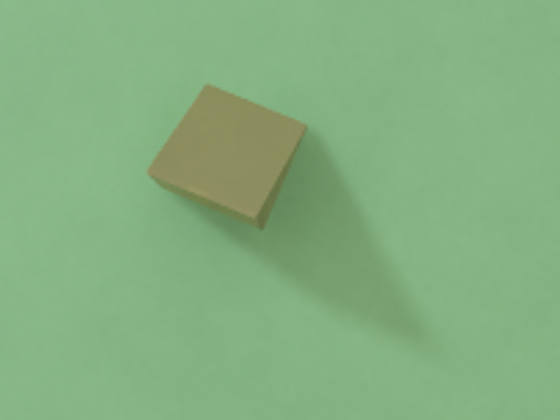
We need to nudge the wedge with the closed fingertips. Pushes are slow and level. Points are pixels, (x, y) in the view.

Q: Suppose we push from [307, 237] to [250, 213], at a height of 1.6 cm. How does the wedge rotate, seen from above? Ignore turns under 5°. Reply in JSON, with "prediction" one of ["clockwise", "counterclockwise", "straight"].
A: {"prediction": "clockwise"}
